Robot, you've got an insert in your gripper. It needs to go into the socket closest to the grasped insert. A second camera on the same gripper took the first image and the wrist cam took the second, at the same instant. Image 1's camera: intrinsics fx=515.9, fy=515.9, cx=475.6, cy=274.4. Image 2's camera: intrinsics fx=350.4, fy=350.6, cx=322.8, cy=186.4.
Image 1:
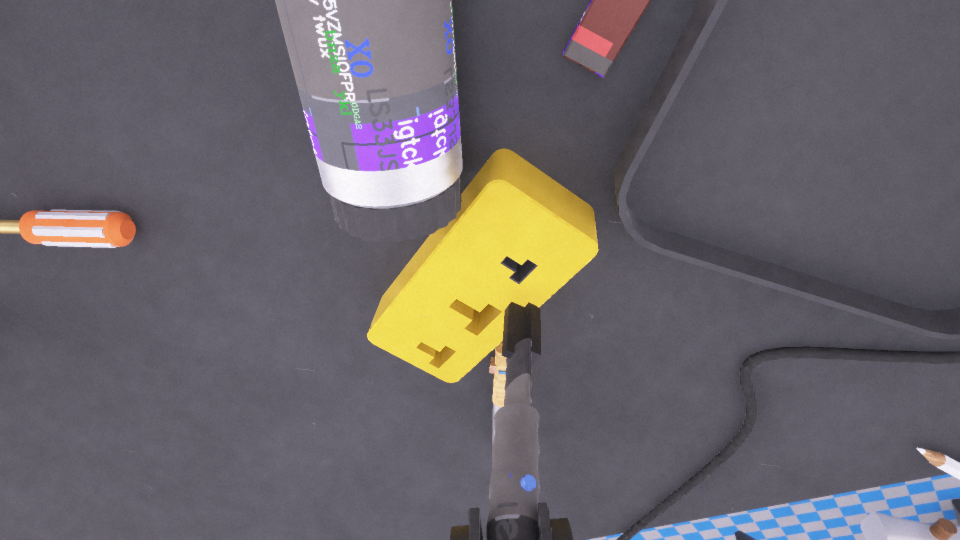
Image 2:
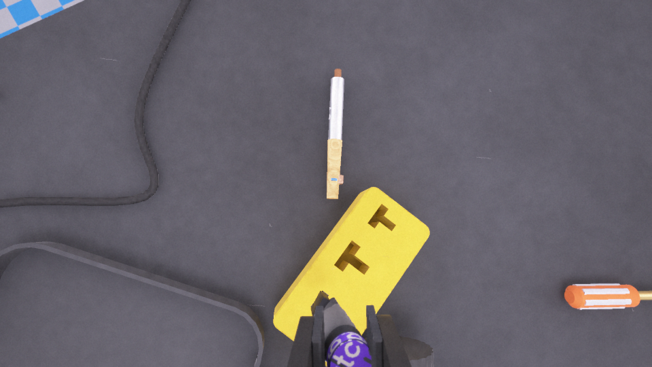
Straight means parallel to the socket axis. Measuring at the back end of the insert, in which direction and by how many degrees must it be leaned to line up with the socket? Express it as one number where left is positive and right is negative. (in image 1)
+2°
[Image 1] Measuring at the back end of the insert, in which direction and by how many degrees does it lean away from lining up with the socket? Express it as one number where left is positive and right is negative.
-2°
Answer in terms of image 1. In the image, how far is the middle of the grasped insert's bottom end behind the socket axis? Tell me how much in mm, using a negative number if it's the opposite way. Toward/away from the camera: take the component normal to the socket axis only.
4.1
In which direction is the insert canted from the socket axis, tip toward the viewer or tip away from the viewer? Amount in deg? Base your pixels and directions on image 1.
Toward, 1°
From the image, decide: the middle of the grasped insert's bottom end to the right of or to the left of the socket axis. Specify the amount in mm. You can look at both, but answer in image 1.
Right, 2.6 mm
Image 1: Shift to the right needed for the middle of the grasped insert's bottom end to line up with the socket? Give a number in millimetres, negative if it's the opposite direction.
-2.6
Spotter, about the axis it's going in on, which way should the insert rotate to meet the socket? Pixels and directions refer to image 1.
Clockwise
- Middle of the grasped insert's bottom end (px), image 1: (520, 307)
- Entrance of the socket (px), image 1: (516, 267)
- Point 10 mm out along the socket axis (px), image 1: (514, 284)
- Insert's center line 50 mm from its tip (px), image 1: (516, 435)
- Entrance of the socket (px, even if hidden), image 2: (324, 304)
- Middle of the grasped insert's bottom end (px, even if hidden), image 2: (323, 303)
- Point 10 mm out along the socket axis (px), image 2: (326, 308)
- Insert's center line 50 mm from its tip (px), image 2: (334, 327)
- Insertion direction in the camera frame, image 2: [-0.11, 0.12, 0.99]
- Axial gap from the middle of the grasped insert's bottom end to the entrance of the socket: 17.2 mm
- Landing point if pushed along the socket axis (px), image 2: (320, 297)
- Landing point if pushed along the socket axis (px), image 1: (522, 276)
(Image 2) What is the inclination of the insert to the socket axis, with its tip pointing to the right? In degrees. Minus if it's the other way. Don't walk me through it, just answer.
2
